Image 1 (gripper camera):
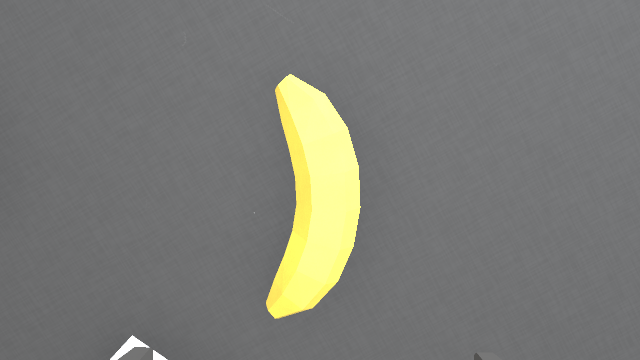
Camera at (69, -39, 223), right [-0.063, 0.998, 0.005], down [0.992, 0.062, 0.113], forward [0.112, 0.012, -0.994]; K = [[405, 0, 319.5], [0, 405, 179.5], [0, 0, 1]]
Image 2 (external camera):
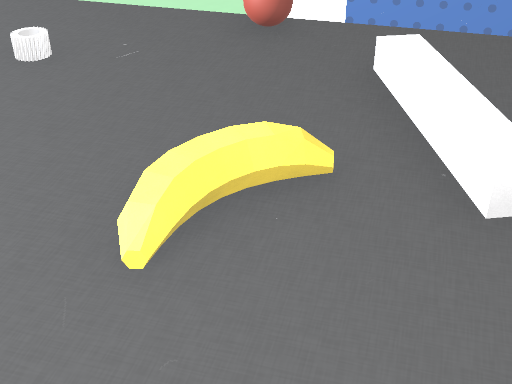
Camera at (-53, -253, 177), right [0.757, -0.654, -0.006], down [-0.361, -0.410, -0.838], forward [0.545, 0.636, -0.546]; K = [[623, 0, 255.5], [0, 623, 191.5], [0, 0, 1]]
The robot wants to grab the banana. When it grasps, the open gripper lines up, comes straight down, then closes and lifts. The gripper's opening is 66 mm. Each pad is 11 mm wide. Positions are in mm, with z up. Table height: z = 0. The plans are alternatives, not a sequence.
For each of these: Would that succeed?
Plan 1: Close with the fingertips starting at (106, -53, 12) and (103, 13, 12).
Yes
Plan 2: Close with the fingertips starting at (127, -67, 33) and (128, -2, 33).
No
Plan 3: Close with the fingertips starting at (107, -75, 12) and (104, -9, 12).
Yes
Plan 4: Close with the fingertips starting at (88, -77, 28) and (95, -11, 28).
No
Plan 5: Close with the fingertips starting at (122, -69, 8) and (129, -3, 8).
Yes
